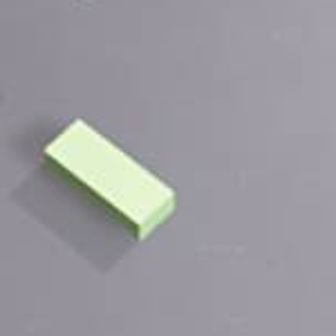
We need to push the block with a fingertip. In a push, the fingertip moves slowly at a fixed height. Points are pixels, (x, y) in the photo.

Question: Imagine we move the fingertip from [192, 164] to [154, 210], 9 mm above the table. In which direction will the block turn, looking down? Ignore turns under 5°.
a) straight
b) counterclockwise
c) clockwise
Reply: c
